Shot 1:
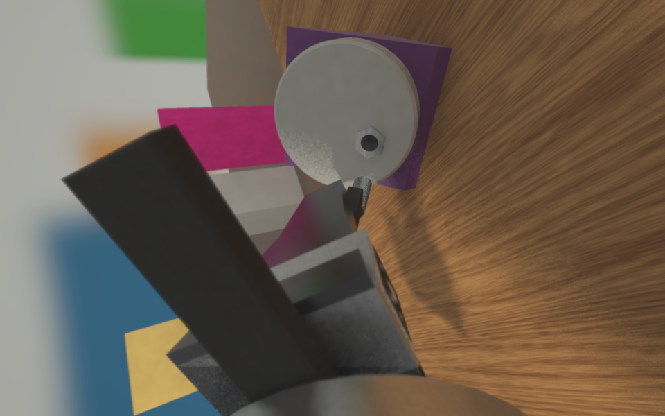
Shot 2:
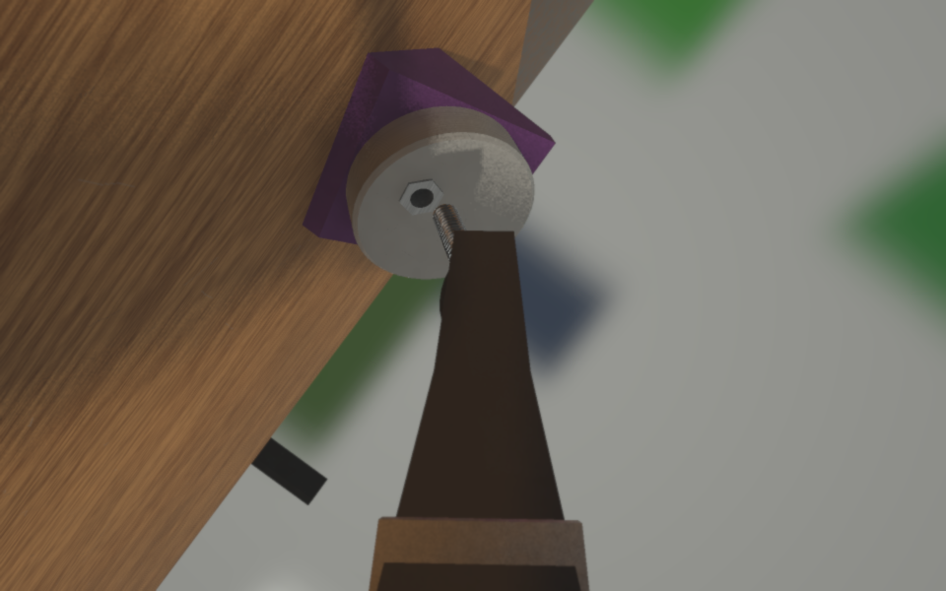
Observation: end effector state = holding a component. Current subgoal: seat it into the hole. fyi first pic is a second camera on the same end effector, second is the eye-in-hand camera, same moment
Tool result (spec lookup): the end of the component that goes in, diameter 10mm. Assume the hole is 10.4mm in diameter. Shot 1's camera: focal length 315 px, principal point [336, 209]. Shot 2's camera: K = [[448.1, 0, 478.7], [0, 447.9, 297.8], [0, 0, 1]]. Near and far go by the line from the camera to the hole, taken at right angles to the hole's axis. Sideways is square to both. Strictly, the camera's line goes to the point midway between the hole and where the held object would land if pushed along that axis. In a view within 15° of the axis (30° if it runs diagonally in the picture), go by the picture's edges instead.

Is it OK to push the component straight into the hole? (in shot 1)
No. Tilt the component's back end 4° left and 3° to the near side, pivoting on its leading end. Move the component 7.5 mm left and 11.4 mm to the near side. Then guide it straight in.
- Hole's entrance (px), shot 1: [369, 143]
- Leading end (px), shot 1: [363, 183]
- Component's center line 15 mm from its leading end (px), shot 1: [358, 198]
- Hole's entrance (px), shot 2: [421, 198]
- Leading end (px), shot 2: [444, 214]
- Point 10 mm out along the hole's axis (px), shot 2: [427, 213]
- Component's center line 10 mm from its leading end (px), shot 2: [451, 230]
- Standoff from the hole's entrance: 26.2 mm
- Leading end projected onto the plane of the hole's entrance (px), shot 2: [428, 171]
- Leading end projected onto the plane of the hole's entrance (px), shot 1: [371, 164]
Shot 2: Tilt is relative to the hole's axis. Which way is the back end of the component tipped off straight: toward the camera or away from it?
The back end is tipped toward the camera.
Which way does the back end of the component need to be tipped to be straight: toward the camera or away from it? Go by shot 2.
The back end needs to be tipped away from the camera.
